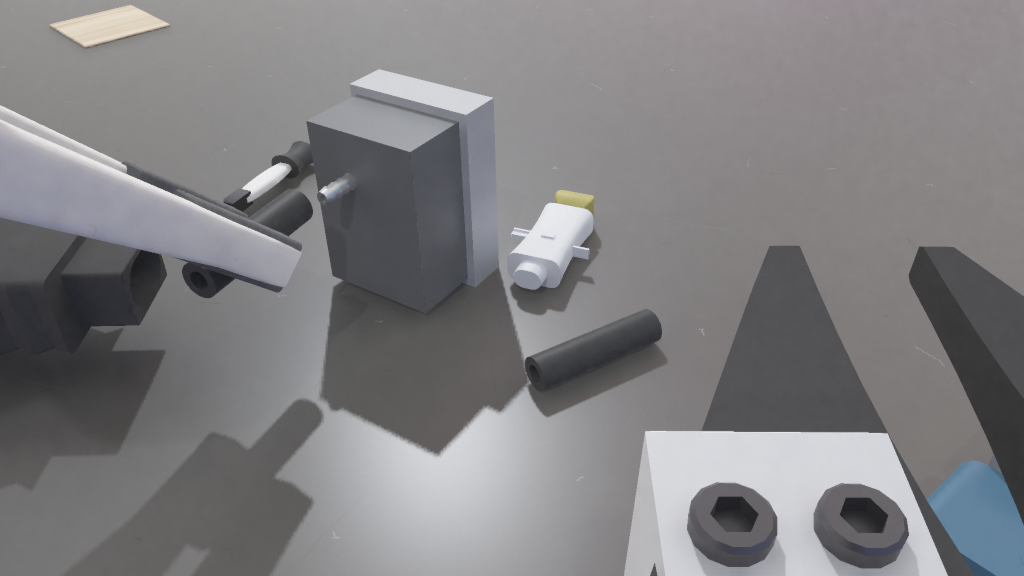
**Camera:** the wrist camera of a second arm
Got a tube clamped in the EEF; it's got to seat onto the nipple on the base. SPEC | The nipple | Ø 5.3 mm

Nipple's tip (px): [322, 198]
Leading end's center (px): [298, 204]
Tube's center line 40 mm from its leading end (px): [204, 276]
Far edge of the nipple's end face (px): [318, 200]
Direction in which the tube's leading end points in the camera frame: [0.42, -0.53, 0.74]
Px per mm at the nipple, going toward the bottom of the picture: 3.5
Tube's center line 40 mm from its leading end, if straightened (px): [188, 271]
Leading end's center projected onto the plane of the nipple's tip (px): [312, 196]
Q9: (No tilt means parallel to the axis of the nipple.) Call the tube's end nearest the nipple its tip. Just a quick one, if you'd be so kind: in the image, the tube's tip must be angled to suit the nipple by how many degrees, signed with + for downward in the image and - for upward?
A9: +5°
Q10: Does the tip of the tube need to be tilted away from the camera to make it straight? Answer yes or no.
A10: no
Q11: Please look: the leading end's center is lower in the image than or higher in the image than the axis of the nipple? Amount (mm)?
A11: Higher, 2.0 mm
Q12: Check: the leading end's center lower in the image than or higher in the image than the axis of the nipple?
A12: Higher
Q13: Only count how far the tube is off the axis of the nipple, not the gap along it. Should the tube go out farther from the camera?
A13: No
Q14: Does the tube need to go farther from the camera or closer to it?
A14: Closer to the camera, by 3.4 mm.
